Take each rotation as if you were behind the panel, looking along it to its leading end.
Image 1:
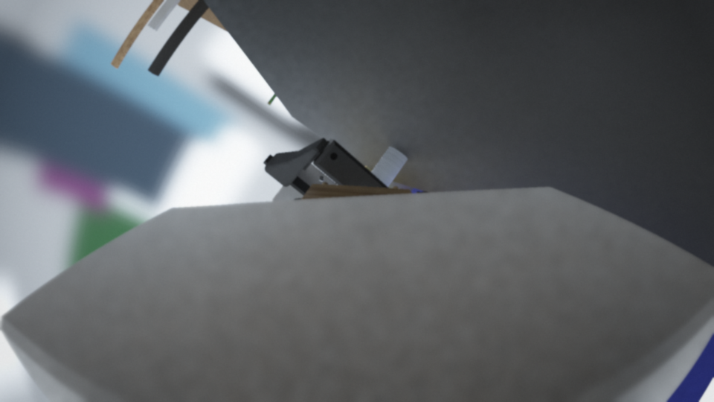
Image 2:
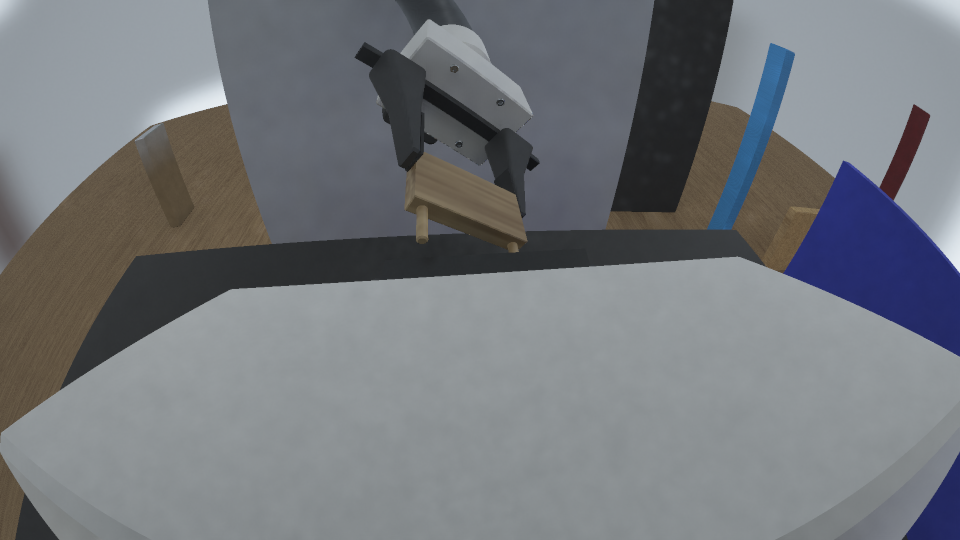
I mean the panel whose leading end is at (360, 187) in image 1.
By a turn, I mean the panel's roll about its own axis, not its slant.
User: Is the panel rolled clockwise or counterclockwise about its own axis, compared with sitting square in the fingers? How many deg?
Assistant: Clockwise, 7°
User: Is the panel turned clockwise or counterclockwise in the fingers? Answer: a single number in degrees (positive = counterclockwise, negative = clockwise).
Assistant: -7
